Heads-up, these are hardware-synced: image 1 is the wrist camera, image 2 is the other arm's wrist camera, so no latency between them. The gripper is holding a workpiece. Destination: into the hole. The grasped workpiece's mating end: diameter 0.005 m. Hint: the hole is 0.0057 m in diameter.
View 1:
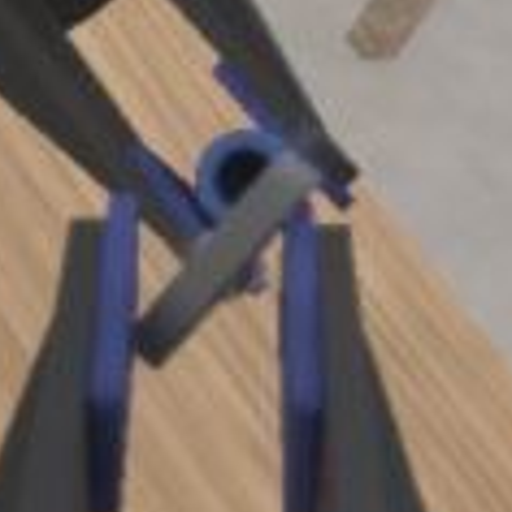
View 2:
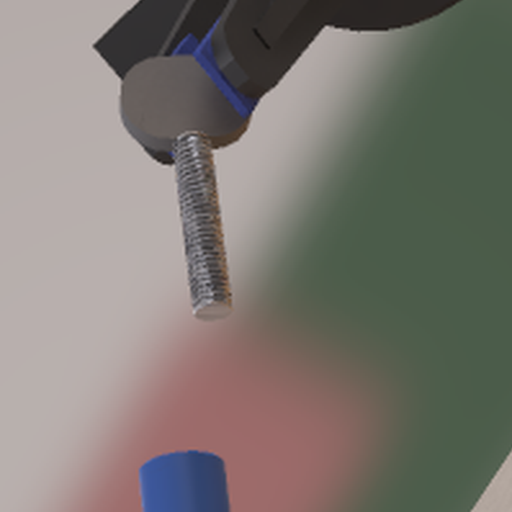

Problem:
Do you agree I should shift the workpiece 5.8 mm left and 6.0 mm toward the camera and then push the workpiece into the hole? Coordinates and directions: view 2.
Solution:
Yes. It's already straight, so go ahead.
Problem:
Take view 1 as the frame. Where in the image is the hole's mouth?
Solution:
[246, 179]
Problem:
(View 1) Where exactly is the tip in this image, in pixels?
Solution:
[236, 266]
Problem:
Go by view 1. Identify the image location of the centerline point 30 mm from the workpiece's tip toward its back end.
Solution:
[222, 260]
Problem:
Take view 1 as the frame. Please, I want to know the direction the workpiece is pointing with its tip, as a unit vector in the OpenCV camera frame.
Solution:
[0.03, 0.05, 1.00]
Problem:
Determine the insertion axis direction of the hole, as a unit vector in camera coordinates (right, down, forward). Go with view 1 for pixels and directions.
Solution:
[0.03, 0.05, 1.00]
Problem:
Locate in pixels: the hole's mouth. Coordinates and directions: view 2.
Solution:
[181, 464]
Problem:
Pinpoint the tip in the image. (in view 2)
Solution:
[213, 312]
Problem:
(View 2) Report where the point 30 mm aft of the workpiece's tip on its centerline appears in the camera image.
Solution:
[185, 96]
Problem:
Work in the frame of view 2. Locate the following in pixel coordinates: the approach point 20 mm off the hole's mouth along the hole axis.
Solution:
[162, 300]
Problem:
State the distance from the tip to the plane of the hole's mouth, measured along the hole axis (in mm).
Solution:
20.6 mm
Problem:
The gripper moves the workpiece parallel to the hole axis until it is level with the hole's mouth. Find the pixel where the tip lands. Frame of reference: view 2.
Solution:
[233, 474]
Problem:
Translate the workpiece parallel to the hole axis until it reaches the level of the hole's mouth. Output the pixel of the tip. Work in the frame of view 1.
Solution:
[242, 269]
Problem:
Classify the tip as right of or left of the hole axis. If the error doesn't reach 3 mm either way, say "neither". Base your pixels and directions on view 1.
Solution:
neither
